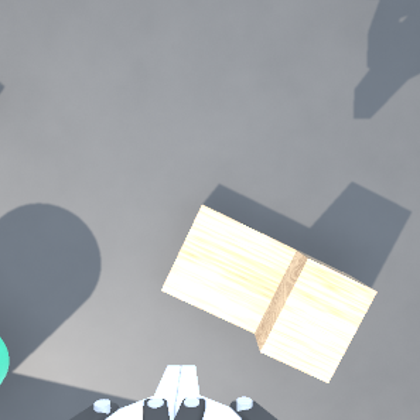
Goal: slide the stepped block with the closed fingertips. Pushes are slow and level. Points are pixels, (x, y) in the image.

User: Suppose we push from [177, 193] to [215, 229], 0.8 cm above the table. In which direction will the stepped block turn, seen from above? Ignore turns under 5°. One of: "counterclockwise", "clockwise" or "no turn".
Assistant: no turn
